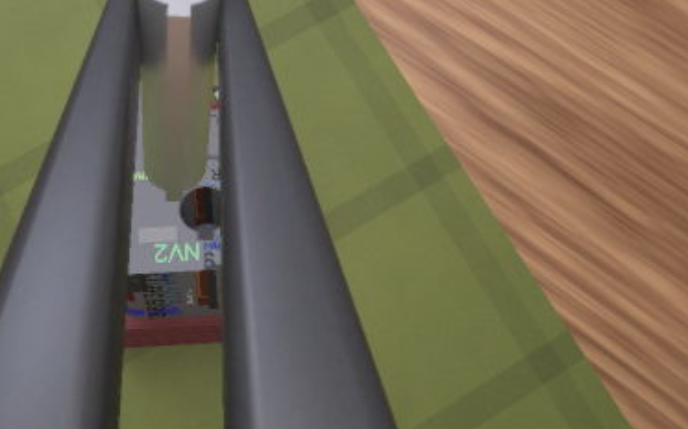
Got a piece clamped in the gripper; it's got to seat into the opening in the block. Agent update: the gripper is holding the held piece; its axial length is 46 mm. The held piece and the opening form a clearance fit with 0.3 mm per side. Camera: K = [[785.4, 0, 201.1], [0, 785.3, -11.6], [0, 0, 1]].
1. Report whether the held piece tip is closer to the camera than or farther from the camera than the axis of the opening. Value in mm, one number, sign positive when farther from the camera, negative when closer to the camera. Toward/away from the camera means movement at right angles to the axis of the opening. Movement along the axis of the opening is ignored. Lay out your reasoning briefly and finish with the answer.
Tip at (175, 163), opening at (204, 208)
Gap along the axis ≈ 48.1 mm
Pushed straight in, it lands at (190, 283)
Its miss has a component of 72.9 px closer to the camera
Scale that way ≈ 4.24 px/mm
Offset = 72.9 / 4.24 = 17.2 mm
Answer: -17.2
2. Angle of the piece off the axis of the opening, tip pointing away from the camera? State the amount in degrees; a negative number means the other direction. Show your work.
Tip at (175, 163)
30 mm back along its center line: (178, 52)
If it were straight, that would be at (161, 52)
The difference has a component of 1.7 px closer to the camera
At about 5.4 px/mm, that's 1.7 / 5.4 = 0.3 mm
Its tail end leans asin(0.3 / 30) = 1° that way, so its tip points farther from the camera
Answer: 1
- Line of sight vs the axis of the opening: 28°
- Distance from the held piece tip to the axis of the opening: 17.9 mm
